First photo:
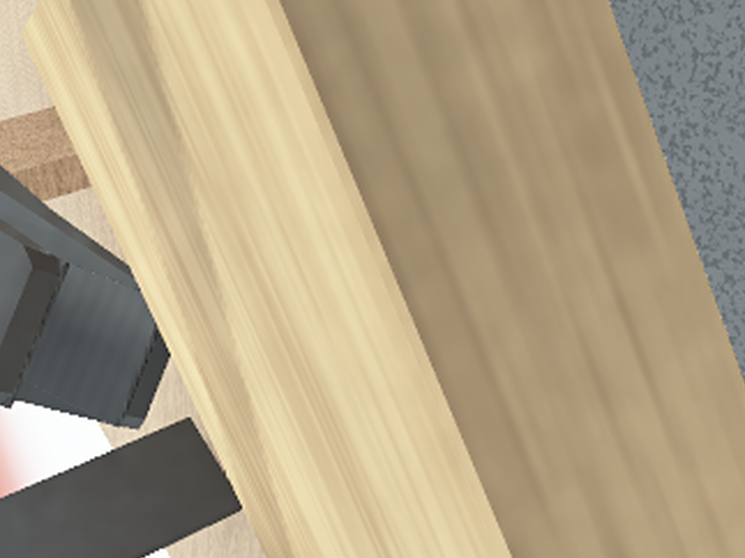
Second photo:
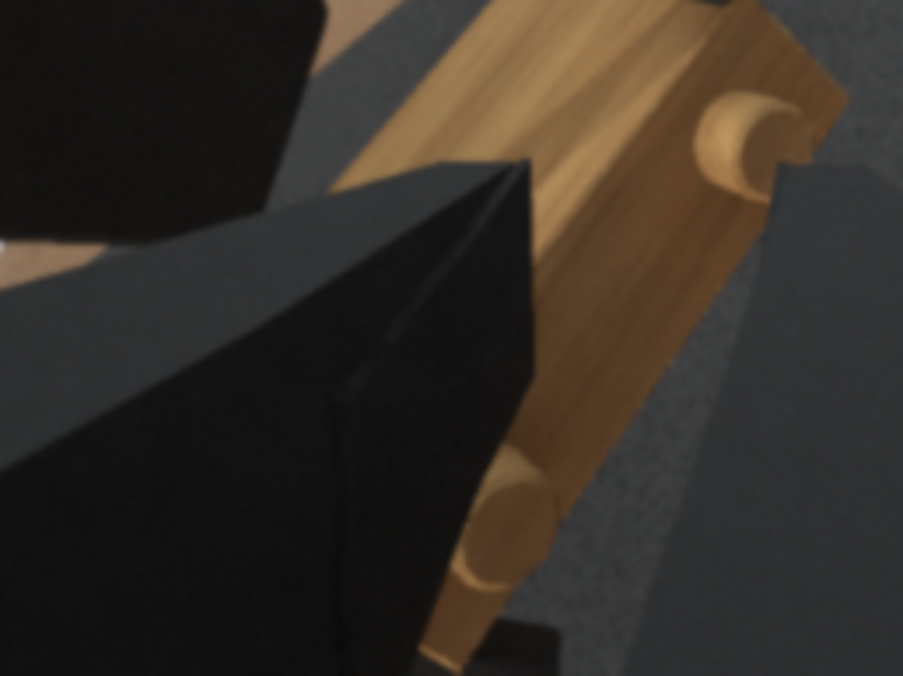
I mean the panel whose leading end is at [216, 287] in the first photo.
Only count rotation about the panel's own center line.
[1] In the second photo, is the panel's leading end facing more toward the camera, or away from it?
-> toward
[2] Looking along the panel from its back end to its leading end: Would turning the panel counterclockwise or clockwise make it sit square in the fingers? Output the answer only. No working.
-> clockwise
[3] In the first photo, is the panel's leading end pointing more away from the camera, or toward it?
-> away
